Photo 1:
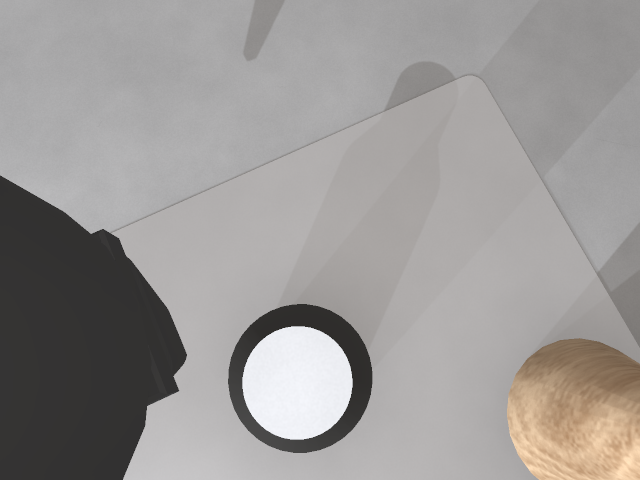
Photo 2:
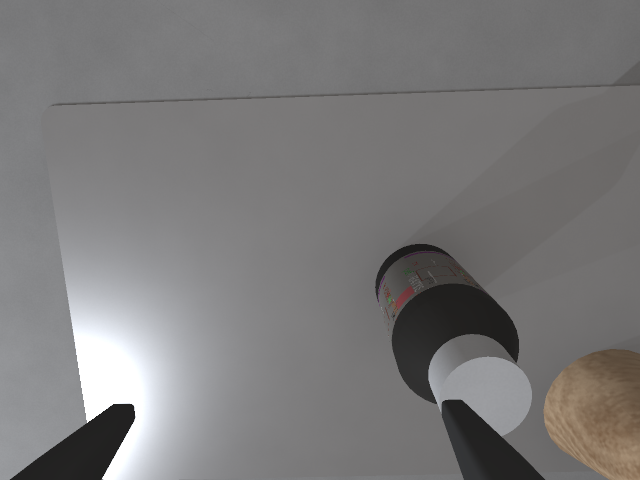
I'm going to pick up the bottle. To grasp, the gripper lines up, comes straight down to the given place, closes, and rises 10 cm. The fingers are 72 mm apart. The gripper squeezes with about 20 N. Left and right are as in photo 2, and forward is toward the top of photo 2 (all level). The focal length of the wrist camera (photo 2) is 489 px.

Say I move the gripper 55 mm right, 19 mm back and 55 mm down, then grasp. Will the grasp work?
Yes.
